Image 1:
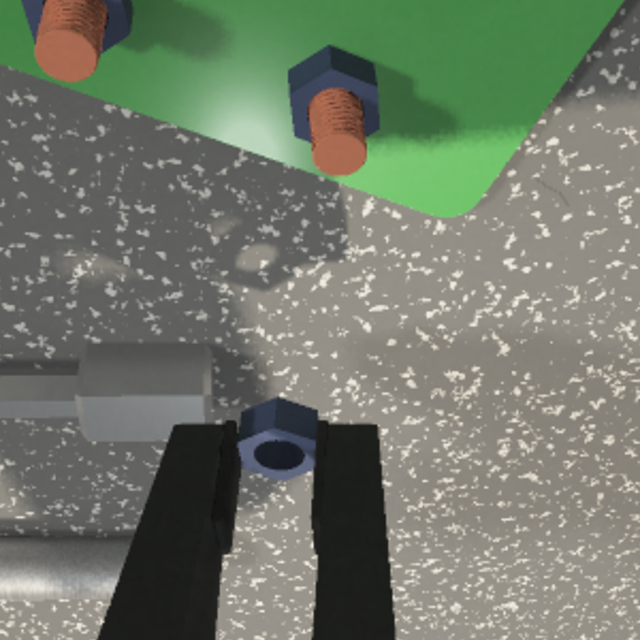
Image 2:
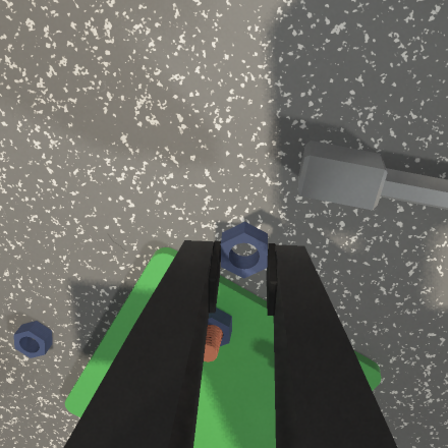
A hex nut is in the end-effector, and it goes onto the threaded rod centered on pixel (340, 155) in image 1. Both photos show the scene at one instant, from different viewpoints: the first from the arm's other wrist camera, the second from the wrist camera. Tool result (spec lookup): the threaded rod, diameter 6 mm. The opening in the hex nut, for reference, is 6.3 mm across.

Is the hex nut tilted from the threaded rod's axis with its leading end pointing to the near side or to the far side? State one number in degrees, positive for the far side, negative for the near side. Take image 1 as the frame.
0

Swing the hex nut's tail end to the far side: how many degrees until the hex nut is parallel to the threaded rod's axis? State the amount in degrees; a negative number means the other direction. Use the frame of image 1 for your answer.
0

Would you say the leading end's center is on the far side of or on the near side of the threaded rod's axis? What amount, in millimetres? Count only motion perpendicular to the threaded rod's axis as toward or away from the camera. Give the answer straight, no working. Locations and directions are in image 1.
38 mm to the far side

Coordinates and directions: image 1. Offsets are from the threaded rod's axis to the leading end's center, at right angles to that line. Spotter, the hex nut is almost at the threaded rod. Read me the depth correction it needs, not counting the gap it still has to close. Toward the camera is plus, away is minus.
+38 mm

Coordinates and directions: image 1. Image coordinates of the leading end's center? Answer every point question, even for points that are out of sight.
[282, 422]

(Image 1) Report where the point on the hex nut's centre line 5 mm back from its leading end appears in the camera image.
[279, 454]

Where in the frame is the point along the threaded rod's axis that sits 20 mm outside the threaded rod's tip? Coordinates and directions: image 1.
[354, 288]

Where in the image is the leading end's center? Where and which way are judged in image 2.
[244, 243]

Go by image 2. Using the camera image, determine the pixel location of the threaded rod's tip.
[206, 353]

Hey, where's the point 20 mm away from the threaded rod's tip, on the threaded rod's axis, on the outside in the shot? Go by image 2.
[189, 416]

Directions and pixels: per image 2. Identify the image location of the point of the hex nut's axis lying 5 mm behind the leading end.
[244, 255]

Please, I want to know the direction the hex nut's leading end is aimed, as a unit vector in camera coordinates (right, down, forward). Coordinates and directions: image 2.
[0.02, -0.45, 0.89]

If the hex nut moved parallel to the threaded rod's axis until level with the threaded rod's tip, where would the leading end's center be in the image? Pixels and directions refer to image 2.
[247, 231]

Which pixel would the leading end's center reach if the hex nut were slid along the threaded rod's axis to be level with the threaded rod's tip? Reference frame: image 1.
[281, 391]
